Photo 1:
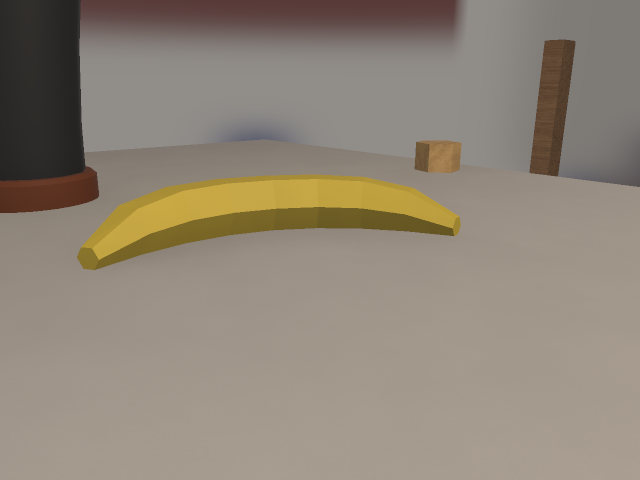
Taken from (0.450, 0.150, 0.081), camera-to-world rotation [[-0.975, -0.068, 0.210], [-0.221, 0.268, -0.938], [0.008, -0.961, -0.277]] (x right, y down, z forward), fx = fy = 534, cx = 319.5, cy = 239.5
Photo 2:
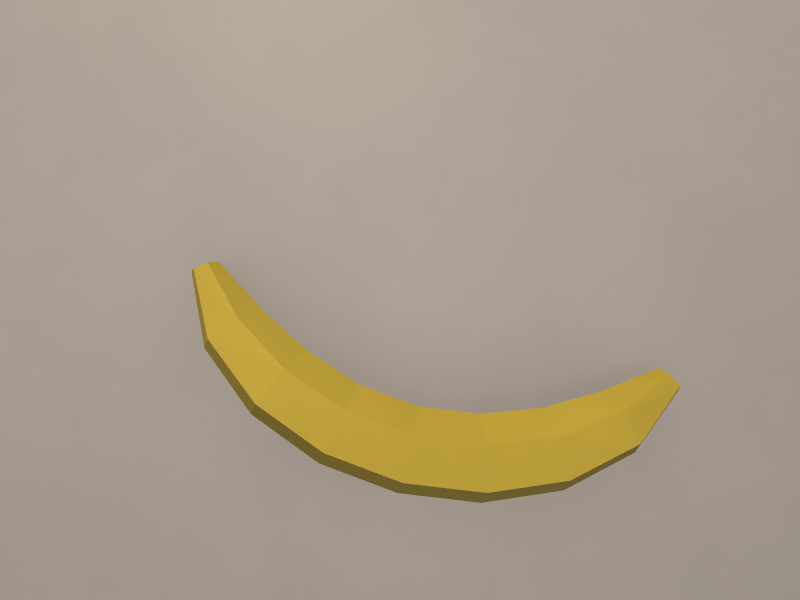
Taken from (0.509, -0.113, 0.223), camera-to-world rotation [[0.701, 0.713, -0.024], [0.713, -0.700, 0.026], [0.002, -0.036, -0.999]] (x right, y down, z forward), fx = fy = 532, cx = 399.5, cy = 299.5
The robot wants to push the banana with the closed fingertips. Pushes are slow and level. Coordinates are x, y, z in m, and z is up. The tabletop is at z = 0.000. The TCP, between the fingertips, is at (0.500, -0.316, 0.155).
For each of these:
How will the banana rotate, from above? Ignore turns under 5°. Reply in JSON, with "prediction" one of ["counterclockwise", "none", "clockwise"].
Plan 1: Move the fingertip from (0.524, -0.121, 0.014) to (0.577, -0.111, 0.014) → {"prediction": "clockwise"}
